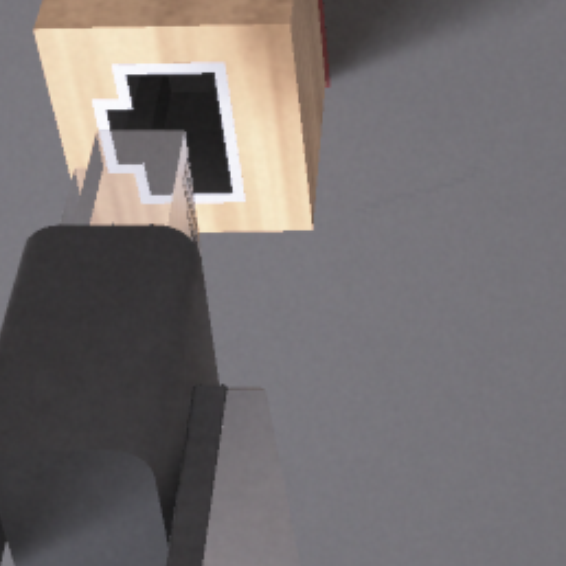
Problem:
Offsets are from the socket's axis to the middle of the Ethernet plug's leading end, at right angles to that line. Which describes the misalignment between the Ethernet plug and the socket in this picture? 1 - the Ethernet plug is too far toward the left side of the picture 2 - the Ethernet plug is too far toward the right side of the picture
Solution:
1
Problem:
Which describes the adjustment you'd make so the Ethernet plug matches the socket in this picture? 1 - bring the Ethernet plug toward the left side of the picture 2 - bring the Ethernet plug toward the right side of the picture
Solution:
2
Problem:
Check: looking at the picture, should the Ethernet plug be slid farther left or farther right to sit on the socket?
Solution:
Farther right
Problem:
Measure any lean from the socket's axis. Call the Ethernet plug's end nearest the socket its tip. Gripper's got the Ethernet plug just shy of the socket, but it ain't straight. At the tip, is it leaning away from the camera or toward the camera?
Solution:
Away
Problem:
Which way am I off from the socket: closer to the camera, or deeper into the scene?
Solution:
Closer to the camera.
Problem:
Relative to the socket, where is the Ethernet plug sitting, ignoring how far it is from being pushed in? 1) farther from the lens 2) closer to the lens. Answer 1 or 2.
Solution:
2
